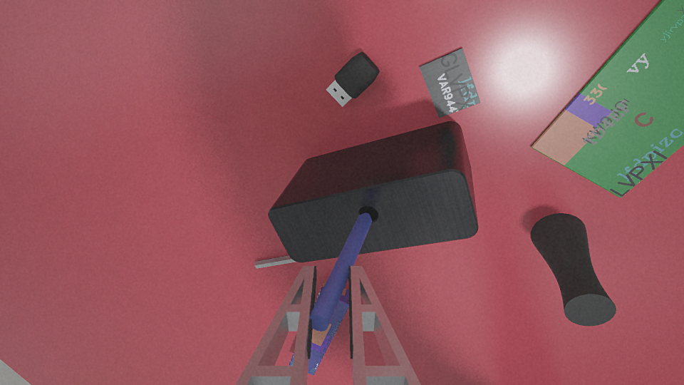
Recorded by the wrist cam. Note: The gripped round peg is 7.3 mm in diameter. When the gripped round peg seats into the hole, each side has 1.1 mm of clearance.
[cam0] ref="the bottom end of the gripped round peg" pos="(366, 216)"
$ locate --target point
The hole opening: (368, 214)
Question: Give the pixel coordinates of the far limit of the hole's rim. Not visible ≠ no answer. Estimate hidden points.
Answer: (366, 221)
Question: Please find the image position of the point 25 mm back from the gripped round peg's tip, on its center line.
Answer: (354, 243)
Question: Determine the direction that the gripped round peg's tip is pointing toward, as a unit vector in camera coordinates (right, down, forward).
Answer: [0.28, -0.43, 0.86]
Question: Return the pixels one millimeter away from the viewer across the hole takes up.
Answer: 1.6
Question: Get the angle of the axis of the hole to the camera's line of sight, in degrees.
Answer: 36
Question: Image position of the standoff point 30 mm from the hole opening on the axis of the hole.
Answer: (356, 252)
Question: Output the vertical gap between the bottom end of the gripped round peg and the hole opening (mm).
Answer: 2.6
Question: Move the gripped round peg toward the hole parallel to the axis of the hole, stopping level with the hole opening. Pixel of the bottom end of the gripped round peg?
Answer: (367, 213)
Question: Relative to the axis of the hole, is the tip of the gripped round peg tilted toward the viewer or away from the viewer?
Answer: Away
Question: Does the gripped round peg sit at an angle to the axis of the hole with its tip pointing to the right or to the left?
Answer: Right
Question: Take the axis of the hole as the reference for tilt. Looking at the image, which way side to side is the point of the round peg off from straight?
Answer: Right
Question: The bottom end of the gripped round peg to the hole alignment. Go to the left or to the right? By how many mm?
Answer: 0.6 mm right
